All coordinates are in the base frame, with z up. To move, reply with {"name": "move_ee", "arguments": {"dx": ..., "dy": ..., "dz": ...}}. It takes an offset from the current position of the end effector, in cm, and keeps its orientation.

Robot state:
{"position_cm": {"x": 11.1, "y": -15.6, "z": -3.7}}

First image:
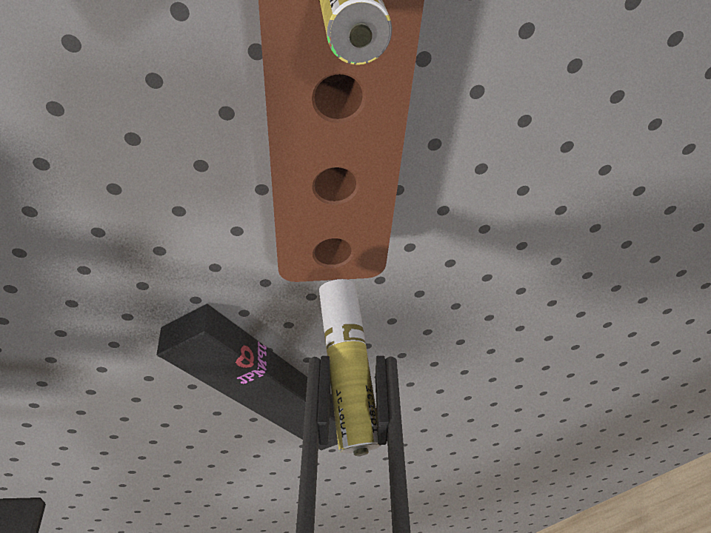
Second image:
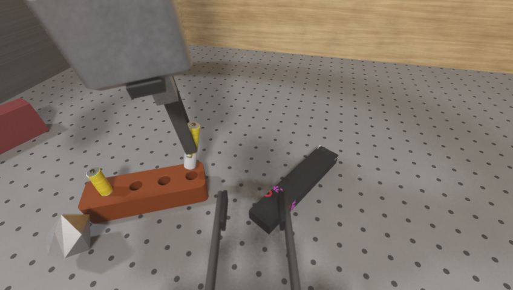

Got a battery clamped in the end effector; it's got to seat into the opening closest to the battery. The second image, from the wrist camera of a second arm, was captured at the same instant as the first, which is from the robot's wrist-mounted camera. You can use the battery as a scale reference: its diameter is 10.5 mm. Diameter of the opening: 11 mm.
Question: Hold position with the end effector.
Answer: {"name": "move_ee", "arguments": {"dx": 0.0, "dy": 0.0, "dz": 0.0}}
